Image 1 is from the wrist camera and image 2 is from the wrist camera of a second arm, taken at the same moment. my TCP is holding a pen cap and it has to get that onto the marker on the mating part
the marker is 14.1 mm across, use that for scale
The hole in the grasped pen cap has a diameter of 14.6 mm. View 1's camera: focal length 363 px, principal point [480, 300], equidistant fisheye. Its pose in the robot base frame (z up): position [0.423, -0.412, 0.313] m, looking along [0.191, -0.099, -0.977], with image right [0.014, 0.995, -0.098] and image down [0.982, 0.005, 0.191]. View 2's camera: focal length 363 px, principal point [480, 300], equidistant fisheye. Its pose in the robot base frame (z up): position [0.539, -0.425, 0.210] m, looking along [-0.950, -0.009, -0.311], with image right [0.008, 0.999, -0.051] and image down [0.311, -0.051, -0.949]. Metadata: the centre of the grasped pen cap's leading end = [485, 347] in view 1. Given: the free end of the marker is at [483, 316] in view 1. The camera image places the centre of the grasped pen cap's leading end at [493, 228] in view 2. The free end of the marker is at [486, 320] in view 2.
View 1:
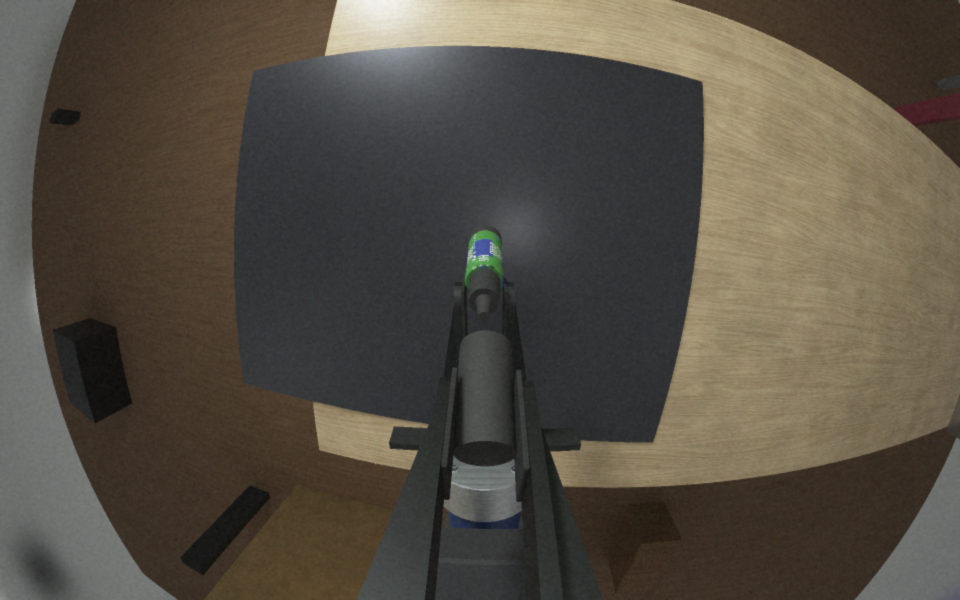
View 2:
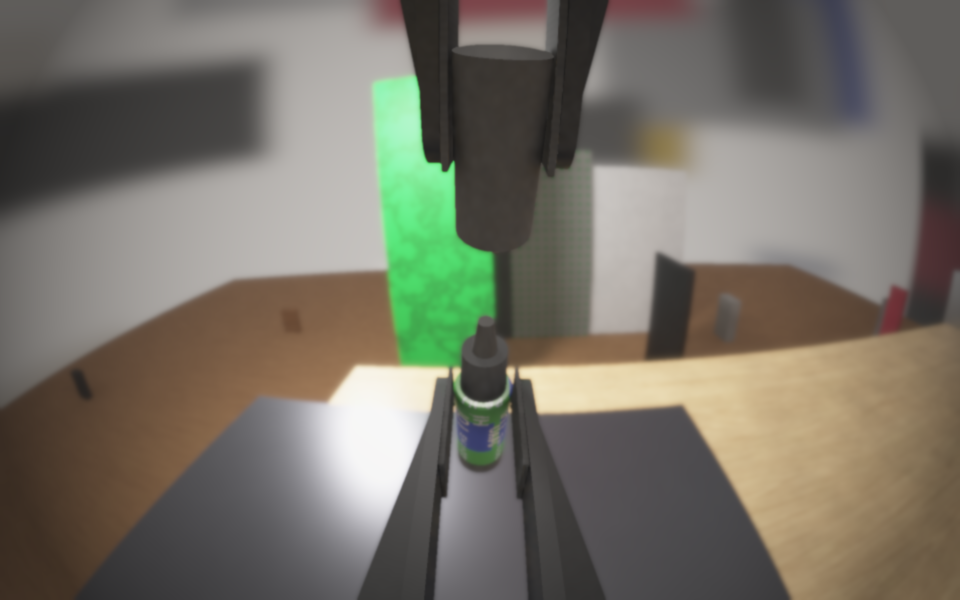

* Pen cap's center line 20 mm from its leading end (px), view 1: [485, 398]
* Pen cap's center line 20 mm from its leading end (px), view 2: [498, 144]
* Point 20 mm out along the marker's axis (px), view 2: [488, 252]
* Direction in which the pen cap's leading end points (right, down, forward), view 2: [-0.03, 0.66, 0.75]
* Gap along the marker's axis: 23.5 mm
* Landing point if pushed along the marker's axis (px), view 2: [489, 309]
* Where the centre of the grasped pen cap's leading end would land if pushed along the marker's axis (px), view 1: [486, 307]
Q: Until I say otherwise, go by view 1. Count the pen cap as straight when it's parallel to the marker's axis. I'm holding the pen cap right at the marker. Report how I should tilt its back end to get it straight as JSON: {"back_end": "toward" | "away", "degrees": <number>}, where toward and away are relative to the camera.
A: {"back_end": "toward", "degrees": 8}
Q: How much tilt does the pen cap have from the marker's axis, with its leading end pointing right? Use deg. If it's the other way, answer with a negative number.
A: -1
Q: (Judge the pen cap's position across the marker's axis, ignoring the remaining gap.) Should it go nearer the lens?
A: No
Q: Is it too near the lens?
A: Yes
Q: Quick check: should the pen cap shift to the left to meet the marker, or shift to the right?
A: It should shift to the left.
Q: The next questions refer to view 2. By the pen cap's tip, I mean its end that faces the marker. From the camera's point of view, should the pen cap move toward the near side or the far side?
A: Toward the near side.
